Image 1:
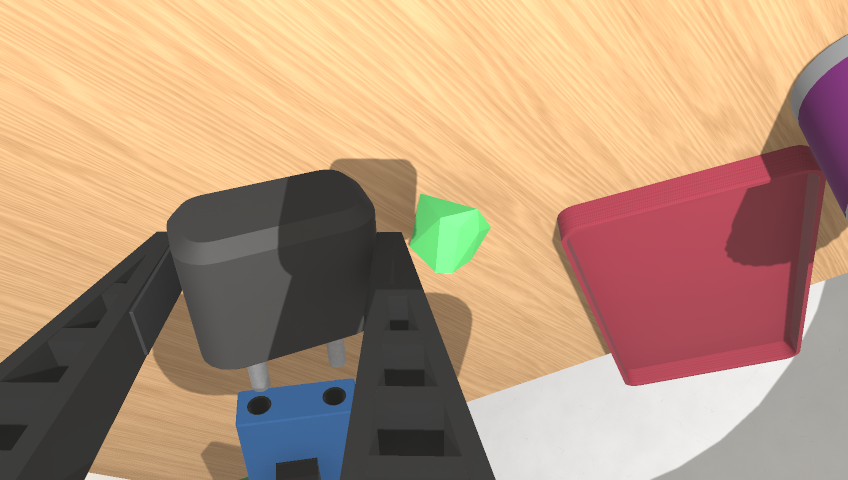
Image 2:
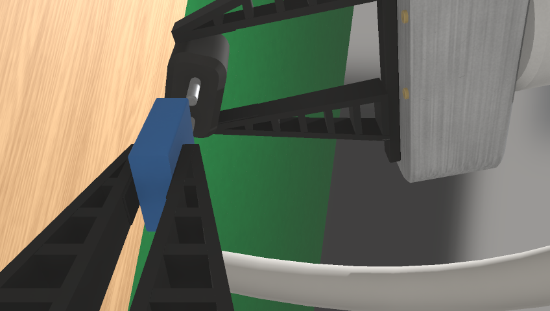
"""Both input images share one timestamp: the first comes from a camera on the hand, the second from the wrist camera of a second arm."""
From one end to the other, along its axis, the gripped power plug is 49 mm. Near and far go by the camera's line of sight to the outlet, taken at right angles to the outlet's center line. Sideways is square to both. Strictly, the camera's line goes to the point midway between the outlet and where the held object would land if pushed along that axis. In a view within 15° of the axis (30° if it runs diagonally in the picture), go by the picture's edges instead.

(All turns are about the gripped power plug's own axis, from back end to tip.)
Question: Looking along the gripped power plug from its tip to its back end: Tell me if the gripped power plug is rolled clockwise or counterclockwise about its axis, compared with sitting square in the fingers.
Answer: Clockwise

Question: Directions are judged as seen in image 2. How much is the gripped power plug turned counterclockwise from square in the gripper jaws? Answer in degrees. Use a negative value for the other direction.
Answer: -25.0

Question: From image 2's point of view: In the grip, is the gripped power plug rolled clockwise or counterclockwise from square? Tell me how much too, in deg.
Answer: 25.0° clockwise
